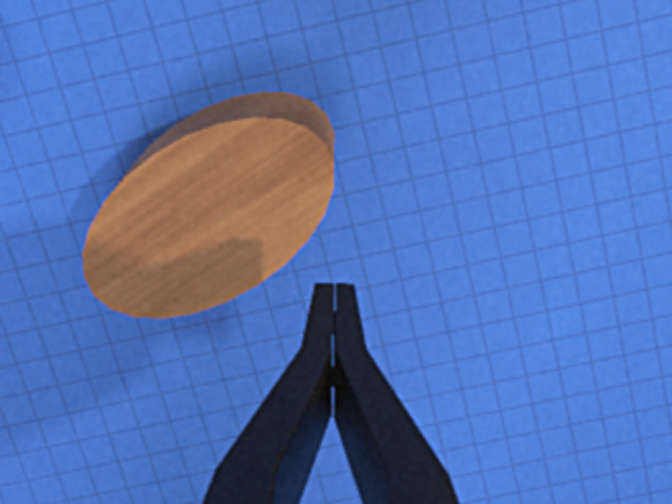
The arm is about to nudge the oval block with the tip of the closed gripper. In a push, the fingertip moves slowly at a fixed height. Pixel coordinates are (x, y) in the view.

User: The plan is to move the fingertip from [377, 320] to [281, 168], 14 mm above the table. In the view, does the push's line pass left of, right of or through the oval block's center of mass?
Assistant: Right of it

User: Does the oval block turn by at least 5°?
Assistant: Yes.
